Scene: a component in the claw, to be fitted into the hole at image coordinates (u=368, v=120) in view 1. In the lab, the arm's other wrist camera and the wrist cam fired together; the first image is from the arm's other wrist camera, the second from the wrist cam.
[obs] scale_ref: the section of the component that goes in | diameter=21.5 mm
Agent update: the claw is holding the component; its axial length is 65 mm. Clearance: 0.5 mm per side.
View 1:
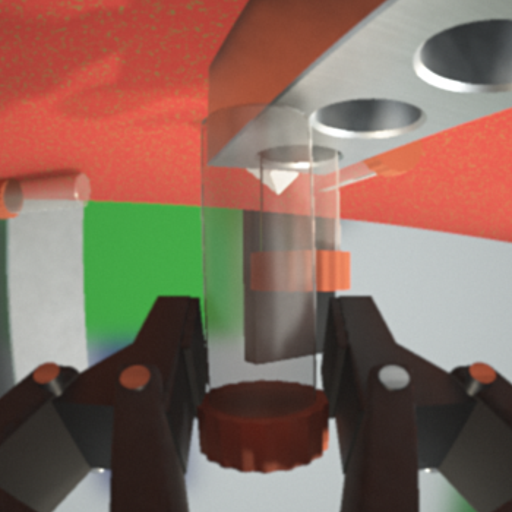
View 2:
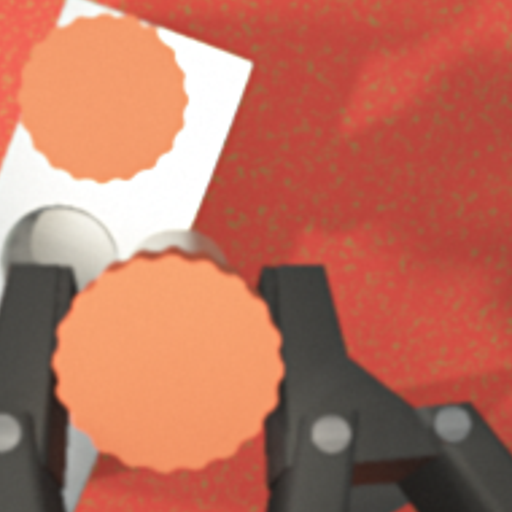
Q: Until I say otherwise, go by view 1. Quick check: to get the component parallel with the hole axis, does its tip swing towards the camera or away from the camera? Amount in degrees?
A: away, 1°

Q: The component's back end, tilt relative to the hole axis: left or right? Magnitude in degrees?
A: right, 1°

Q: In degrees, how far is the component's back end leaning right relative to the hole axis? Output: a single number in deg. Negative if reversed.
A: 1

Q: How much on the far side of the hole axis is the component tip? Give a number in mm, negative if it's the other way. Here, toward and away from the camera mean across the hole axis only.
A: -5.5

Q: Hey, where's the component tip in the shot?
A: [255, 120]

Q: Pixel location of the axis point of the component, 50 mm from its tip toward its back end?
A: [261, 373]

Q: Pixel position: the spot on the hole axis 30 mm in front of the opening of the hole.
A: [373, 264]

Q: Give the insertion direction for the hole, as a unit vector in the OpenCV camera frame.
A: [-0.01, -1.00, -0.07]

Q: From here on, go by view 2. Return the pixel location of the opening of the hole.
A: [59, 264]

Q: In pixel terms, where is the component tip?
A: [176, 280]

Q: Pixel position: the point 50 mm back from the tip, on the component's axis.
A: [170, 338]

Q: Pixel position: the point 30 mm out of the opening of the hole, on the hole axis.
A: [33, 293]

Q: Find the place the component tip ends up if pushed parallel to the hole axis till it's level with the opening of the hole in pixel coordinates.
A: [176, 279]

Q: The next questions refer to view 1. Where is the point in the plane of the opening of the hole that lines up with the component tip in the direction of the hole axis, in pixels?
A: [255, 113]
